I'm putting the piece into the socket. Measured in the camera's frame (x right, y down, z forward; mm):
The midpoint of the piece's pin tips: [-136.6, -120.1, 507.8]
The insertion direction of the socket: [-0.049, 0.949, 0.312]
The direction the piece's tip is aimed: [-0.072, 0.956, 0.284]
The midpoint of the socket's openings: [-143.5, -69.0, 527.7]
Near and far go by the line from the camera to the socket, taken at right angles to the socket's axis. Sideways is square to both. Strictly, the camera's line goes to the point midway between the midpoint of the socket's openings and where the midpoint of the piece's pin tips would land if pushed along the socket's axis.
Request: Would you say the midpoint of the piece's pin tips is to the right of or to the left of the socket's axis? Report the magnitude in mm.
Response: right, 3.3 mm
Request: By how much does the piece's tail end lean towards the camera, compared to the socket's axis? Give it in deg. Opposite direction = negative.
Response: -1
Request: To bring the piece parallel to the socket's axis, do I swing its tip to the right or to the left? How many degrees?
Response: right, 2 degrees
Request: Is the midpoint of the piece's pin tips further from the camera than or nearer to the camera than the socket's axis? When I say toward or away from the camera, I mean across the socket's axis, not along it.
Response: nearer
